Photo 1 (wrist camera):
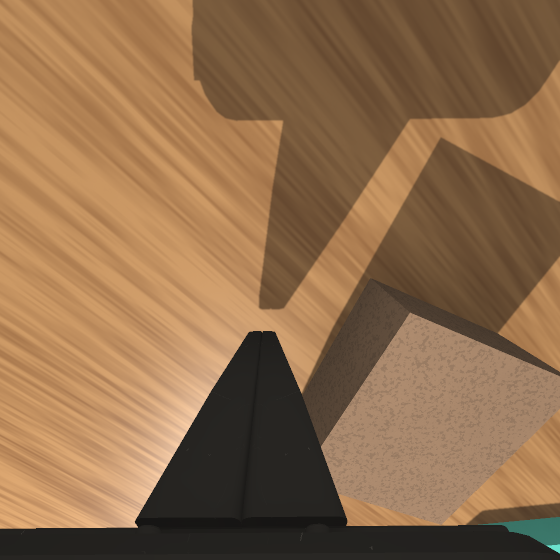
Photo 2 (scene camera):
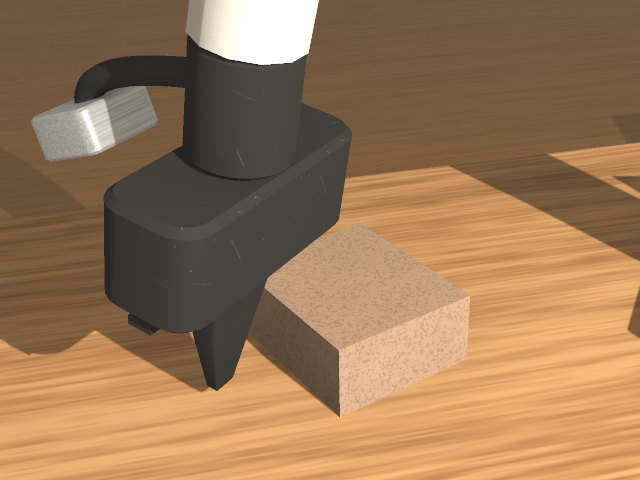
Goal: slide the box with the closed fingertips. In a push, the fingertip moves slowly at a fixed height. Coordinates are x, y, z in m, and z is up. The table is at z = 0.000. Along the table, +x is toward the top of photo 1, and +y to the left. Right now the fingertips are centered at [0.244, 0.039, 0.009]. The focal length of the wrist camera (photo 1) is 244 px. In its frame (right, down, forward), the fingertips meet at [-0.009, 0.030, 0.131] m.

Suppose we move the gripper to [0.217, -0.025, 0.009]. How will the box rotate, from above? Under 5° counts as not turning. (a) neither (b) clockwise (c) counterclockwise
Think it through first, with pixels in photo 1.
The push goes from [262, 335] to [374, 376].
In photo 1, it goes mostly right.
The center of mass is at [405, 401]. Projected to the push's height, it's at [396, 385].
The push's line passes through the center of mass.
Pushing right, through the center of mass, slides it with almost no turn.
Answer: a
